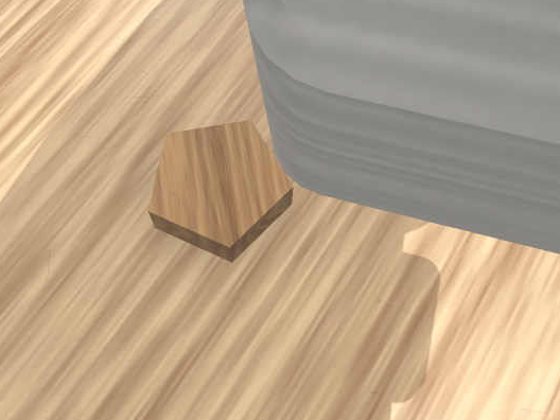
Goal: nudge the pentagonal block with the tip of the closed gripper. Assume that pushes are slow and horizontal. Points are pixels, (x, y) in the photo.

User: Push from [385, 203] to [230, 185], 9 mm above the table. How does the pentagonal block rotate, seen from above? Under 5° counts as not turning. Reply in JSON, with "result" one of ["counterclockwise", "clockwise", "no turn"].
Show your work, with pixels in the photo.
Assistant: In the photo, it goes mostly left.
The center of mass is at [219, 187].
The push's line passes through the center of mass.
Pushing left, through the center of mass, slides it with almost no turn.
Answer: {"result": "no turn"}
